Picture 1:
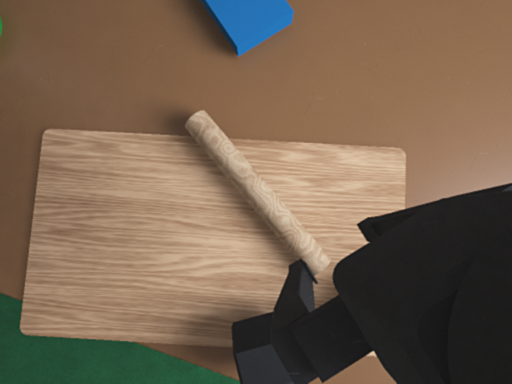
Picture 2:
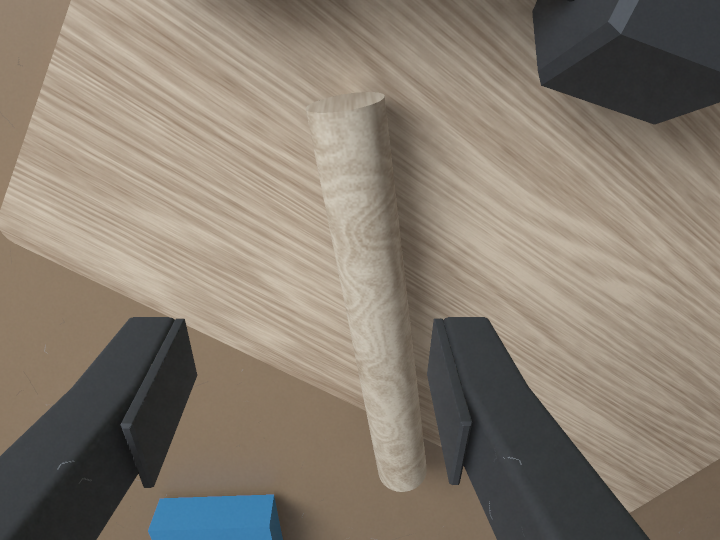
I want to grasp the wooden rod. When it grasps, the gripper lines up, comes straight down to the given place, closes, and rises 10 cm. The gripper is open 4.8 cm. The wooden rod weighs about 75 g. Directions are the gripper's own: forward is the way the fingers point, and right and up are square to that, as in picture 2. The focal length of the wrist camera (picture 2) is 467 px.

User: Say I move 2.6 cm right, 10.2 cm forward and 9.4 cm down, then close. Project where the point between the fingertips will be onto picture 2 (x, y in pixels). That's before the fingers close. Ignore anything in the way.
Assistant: (386, 356)

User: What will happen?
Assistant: It's held firmly, and lifts cleanly.
